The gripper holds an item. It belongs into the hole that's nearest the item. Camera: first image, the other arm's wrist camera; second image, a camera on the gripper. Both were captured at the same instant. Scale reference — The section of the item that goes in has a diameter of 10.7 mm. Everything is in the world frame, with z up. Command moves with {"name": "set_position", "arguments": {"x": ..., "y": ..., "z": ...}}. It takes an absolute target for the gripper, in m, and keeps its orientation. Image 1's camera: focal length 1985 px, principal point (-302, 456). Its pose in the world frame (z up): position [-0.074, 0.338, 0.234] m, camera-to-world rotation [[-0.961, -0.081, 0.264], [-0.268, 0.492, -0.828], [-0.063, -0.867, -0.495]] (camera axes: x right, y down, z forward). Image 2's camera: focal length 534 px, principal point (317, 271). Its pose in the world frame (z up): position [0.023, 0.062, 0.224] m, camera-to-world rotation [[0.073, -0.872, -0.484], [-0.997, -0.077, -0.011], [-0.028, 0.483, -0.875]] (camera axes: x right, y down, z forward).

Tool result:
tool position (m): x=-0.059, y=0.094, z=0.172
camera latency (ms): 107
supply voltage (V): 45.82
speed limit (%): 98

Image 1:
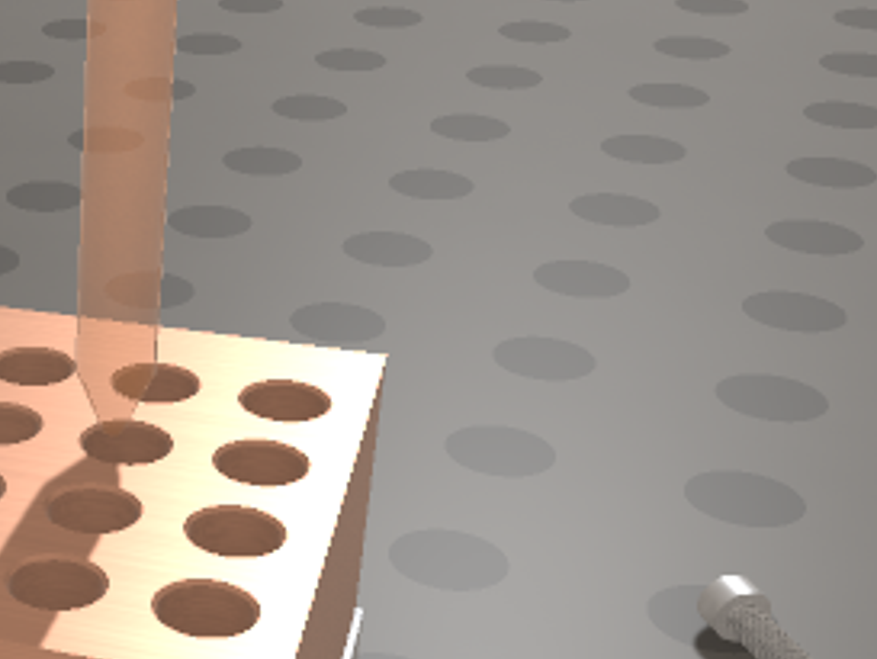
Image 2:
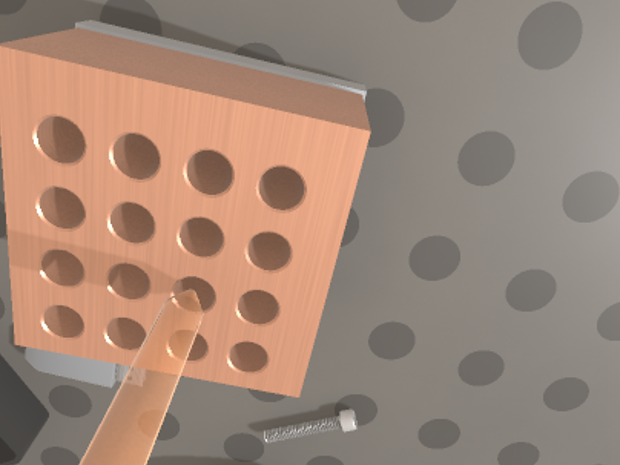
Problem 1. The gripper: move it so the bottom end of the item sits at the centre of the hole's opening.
{"name": "set_position", "arguments": {"x": -0.061, "y": 0.094, "z": 0.170}}
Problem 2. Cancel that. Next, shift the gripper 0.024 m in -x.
{"name": "set_position", "arguments": {"x": -0.083, "y": 0.094, "z": 0.172}}
